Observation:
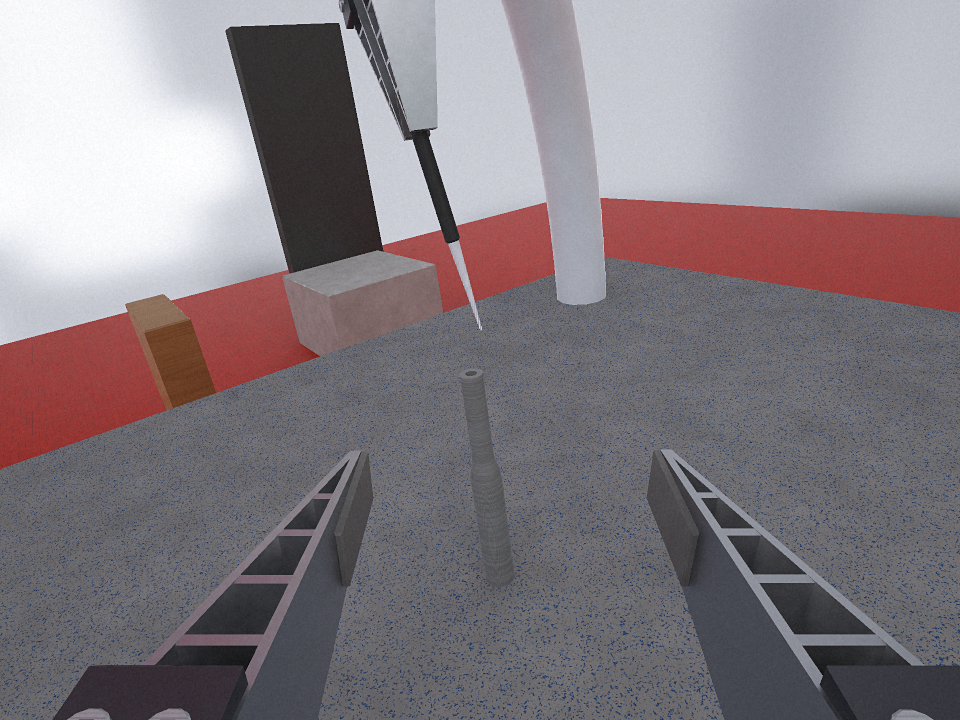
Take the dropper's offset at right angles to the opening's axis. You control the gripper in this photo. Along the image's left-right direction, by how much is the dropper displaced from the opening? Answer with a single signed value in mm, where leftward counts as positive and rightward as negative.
-8.3 mm
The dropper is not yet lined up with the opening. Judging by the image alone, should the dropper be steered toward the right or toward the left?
Toward the left
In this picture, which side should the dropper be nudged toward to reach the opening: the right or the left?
It should be nudged toward the left.
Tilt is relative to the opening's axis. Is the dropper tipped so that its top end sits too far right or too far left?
left
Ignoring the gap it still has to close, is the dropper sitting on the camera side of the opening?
No
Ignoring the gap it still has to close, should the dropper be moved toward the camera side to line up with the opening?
Yes
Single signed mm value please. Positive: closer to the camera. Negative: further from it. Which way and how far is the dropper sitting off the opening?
-10.0
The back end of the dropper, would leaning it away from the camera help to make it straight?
No
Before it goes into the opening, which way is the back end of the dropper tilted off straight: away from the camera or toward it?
The back end is tilted 5° away from the camera.
